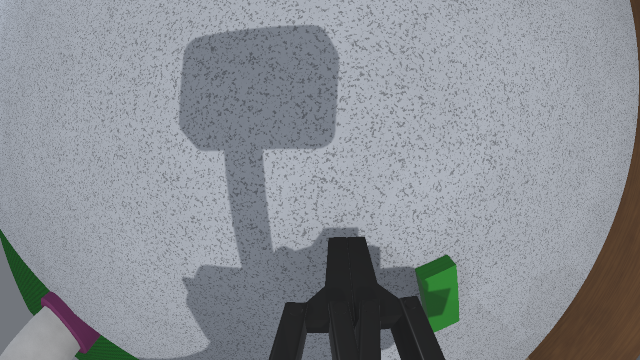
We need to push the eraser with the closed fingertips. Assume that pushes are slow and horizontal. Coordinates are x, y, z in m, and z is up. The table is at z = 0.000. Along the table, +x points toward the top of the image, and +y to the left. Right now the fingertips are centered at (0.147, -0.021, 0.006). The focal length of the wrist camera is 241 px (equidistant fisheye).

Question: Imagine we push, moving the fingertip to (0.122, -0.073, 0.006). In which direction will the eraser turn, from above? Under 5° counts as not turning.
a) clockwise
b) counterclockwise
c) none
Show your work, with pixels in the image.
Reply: The push goes from (345, 248) to (435, 281).
In the image, it goes mostly right.
The center of mass is at (439, 297).
The push's line passes above the center of mass.
Pushing right, above the center of mass, turns it clockwise.
Answer: a
